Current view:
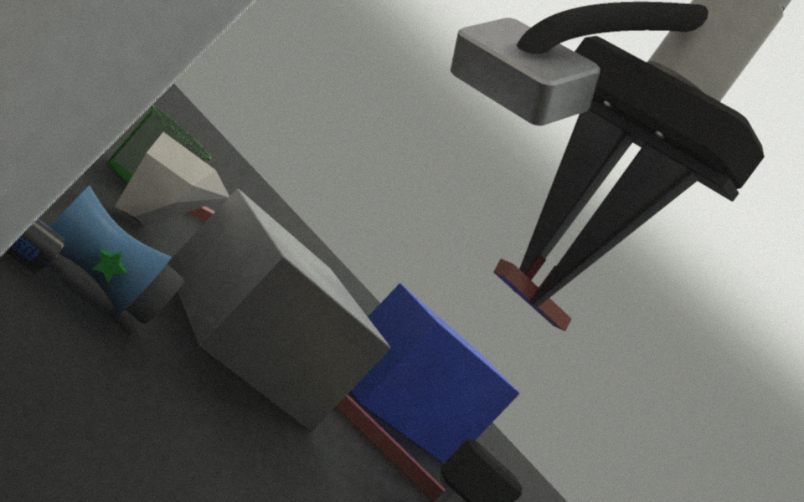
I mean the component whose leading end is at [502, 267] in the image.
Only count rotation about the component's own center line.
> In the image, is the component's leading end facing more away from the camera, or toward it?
toward
